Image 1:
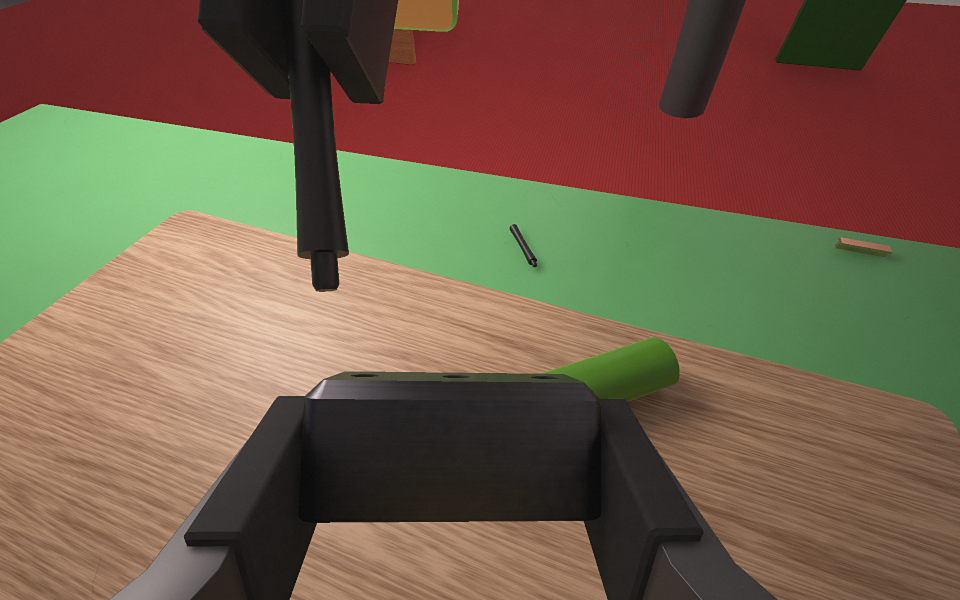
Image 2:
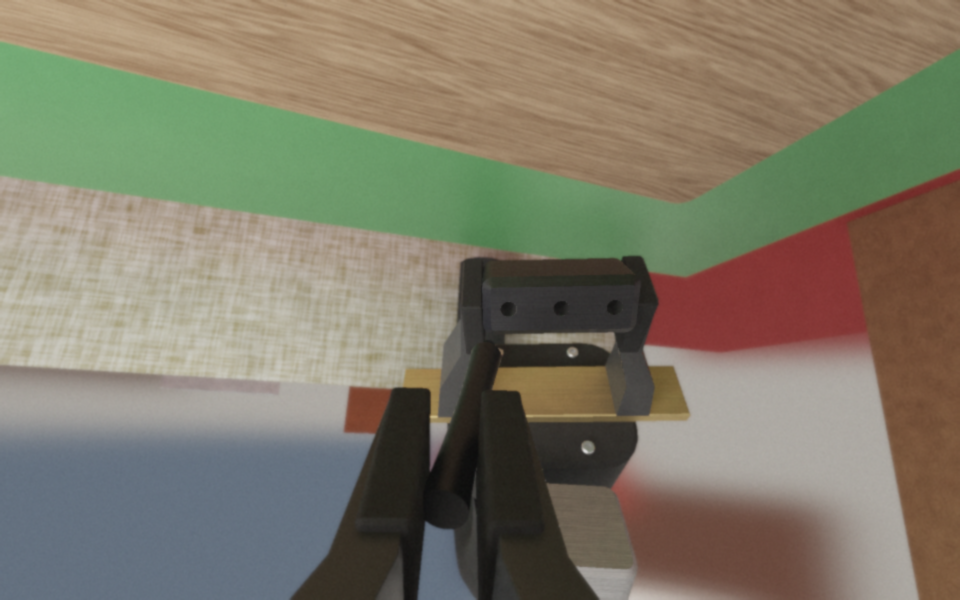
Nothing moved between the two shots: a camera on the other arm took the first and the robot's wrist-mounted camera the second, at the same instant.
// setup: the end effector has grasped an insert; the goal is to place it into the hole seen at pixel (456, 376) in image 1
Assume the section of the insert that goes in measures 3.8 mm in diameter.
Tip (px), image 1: (326, 290)
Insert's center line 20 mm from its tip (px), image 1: (316, 161)
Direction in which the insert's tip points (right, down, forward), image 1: [0.10, 0.99, -0.07]
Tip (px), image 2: (489, 345)
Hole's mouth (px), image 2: (561, 308)
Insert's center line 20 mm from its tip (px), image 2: (476, 390)
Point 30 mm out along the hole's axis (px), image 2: (584, 365)
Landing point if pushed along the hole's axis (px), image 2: (489, 323)
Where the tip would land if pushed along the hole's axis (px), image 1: (322, 378)

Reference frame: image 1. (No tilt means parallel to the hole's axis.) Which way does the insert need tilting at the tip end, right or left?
Left

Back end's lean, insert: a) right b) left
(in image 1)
b

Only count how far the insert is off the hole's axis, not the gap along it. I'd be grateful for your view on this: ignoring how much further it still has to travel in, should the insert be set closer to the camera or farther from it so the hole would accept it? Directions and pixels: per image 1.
farther

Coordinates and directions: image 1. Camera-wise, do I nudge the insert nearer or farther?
farther

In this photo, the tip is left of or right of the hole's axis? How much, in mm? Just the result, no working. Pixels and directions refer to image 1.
20 mm left

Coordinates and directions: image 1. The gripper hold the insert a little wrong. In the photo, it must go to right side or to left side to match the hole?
Right side

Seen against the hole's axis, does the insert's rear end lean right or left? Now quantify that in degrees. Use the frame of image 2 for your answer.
6.8° left

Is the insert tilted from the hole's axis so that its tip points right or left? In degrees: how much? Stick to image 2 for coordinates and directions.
6.8° right
